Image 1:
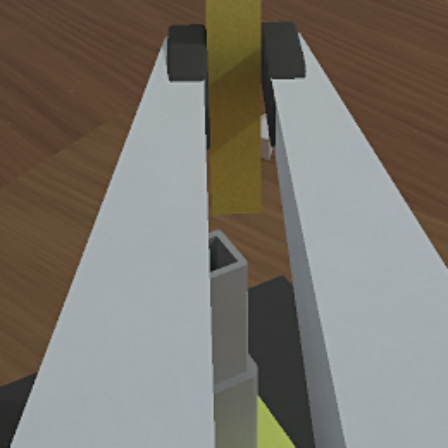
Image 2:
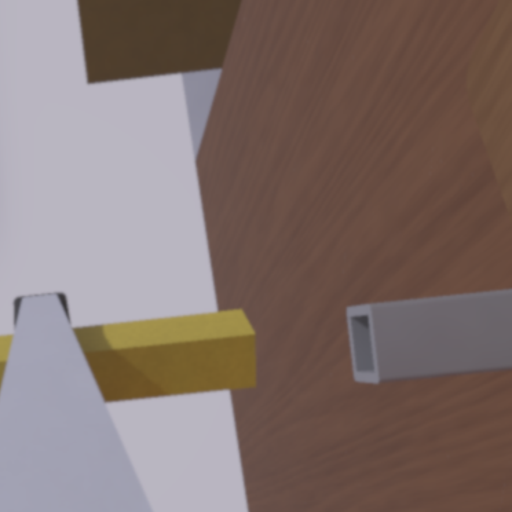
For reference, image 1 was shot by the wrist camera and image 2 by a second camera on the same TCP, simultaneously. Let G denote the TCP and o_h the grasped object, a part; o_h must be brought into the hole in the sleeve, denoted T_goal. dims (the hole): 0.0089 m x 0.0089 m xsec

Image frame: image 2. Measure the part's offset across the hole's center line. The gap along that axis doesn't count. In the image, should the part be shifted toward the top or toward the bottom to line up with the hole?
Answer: Toward the bottom
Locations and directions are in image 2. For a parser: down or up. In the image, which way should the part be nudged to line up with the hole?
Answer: down
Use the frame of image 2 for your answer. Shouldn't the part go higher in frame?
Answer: No
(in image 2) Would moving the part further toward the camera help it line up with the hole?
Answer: No
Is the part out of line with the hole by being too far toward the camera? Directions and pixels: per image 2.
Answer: Yes
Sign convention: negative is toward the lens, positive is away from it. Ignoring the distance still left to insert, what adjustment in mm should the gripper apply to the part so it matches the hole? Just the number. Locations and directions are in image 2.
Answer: 9.1
